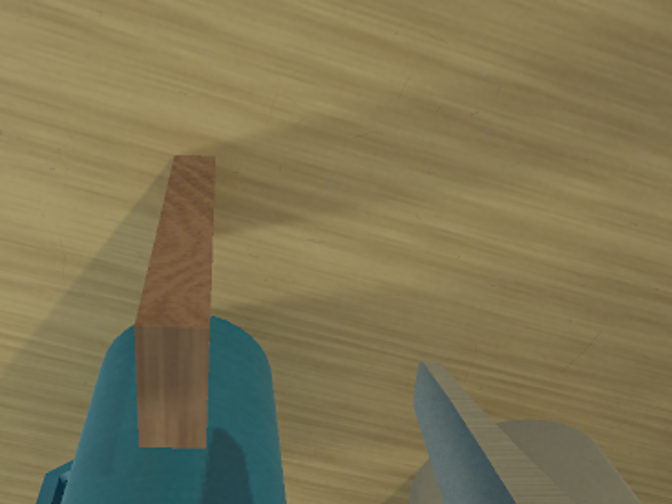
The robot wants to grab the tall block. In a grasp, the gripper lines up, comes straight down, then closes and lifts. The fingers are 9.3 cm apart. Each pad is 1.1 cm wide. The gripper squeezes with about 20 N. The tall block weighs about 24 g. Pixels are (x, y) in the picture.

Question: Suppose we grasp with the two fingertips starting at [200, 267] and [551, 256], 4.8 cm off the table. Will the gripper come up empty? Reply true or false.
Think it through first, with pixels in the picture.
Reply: Way in: a finger hits the tall block at [193, 406].
Answer: true
